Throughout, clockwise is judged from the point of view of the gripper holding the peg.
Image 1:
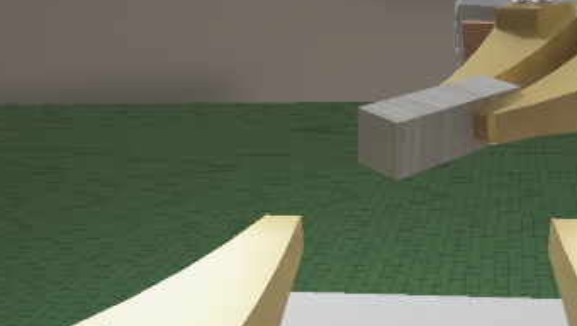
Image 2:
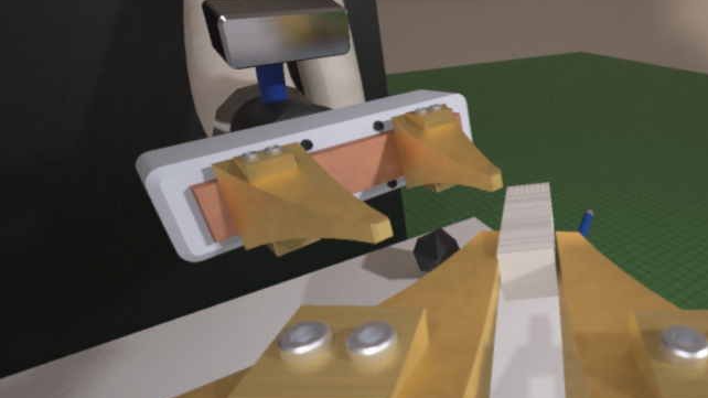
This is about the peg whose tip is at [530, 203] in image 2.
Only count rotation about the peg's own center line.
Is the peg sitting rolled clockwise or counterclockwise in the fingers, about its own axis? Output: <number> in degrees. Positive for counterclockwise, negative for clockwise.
+7
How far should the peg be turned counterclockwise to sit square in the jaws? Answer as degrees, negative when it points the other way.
-7
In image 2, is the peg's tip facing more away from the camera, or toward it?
away
